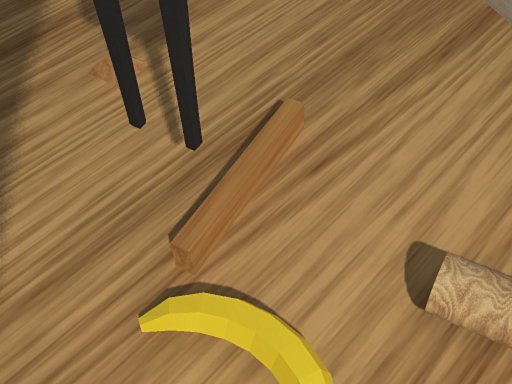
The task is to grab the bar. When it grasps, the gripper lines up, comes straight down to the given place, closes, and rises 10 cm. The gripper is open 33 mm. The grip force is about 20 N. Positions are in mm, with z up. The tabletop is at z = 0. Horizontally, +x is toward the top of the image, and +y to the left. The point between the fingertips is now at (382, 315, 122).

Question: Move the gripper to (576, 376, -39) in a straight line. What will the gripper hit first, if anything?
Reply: The table
